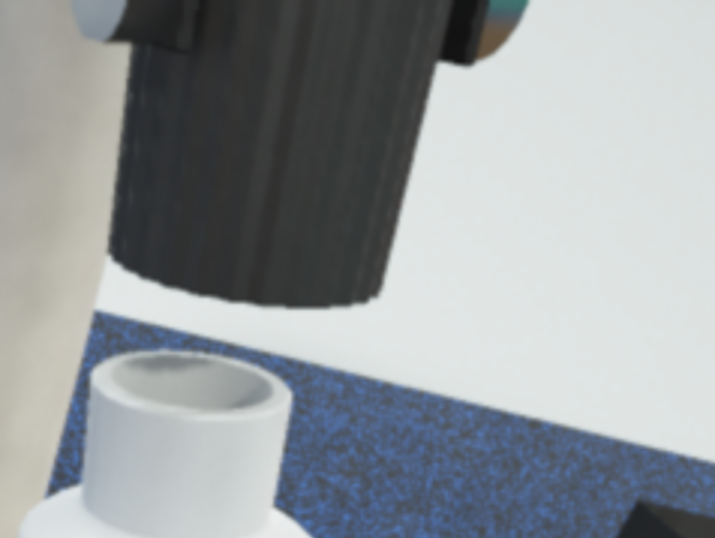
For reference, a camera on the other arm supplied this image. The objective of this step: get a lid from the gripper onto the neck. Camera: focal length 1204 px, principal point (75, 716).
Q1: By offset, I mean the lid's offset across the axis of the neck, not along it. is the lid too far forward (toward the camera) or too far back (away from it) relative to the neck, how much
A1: too far forward, 5.7 mm
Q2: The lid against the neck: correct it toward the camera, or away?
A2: away
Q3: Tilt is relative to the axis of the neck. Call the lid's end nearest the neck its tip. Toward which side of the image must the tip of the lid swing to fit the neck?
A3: Right
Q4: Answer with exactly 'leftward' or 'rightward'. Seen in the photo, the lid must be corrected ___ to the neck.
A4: leftward
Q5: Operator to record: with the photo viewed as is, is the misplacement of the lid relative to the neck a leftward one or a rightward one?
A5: Rightward
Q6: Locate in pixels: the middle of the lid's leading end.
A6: (243, 268)
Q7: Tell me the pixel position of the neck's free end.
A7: (191, 381)
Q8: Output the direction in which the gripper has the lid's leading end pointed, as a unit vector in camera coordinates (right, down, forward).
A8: [-0.11, 0.82, 0.56]
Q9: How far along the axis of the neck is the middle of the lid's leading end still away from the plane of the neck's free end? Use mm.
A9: 11.9 mm
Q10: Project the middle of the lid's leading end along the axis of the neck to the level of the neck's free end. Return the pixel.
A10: (223, 404)
